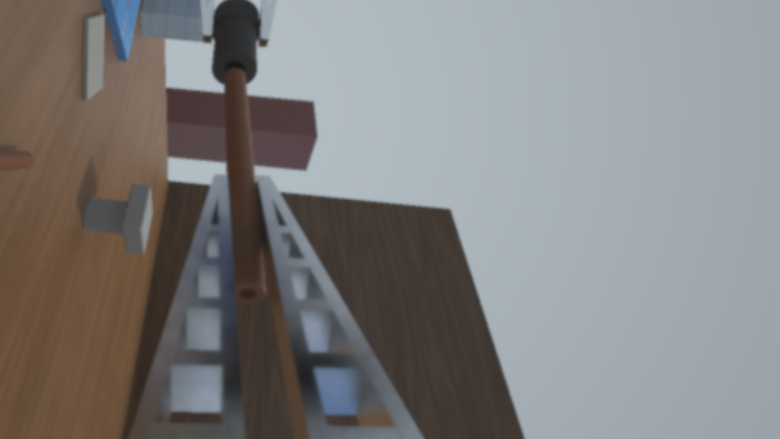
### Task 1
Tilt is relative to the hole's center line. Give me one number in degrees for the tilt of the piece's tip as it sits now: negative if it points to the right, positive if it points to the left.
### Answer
+3°
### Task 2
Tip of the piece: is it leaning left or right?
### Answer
Left.
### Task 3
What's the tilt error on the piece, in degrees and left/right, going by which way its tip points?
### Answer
3° left
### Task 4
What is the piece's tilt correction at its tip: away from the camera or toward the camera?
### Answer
The tip needs 7° toward the camera.
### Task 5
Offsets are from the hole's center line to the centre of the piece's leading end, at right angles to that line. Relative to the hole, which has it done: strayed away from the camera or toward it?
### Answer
toward
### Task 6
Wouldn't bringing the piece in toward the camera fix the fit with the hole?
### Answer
No
